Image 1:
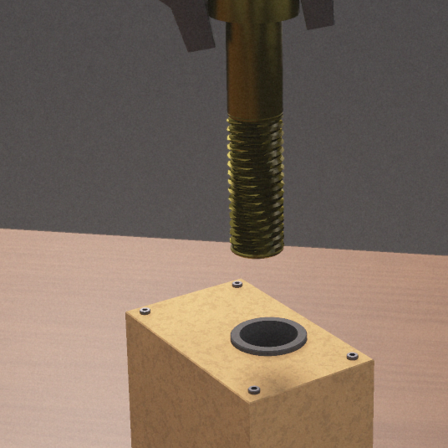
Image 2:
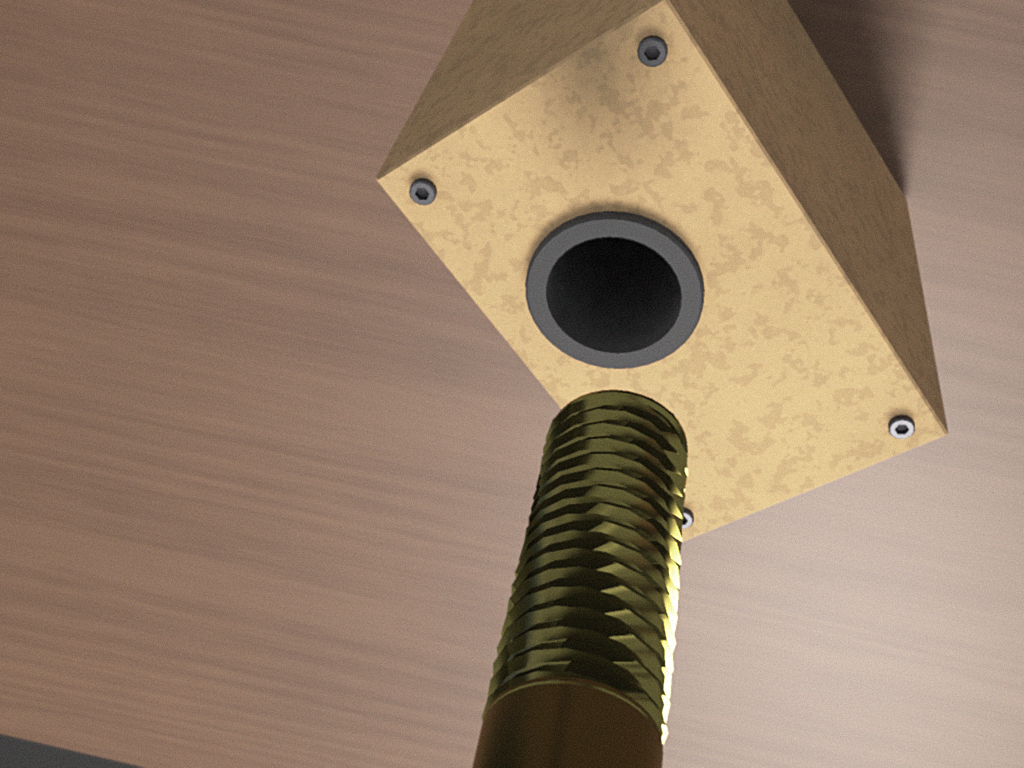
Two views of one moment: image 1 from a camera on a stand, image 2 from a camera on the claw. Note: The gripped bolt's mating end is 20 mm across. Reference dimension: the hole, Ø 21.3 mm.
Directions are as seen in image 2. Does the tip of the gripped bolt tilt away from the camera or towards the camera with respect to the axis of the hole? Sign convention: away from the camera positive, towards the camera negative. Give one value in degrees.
-0.1
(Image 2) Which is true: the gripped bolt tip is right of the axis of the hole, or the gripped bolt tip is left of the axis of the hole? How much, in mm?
4.4 mm right
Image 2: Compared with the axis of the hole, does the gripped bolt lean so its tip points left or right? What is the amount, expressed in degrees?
0.1 degrees left
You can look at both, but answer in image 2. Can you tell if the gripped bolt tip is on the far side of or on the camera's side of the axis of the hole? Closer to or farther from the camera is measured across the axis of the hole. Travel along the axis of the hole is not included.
far side
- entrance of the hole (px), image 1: [268, 333]
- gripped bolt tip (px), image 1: [257, 249]
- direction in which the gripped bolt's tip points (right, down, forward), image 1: [0.00, 0.95, 0.30]
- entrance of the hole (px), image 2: [613, 296]
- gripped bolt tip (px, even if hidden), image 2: [618, 443]
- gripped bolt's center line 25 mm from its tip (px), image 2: [598, 570]
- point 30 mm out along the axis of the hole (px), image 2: [591, 411]
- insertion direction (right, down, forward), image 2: [0.16, -0.58, 0.80]
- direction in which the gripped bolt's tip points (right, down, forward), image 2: [0.16, -0.58, 0.80]
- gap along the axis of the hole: 31.3 mm
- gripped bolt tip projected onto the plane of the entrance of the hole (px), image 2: [637, 321]
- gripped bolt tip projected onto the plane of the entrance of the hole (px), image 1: [258, 328]
